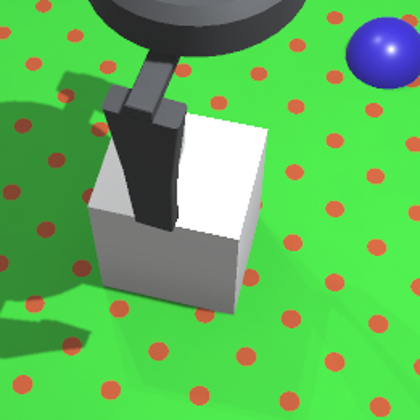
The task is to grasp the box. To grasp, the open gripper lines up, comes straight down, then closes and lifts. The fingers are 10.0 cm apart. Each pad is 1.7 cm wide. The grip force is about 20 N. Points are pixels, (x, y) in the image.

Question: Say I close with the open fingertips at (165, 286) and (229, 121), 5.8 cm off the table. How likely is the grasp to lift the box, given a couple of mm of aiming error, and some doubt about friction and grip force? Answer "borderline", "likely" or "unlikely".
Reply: likely
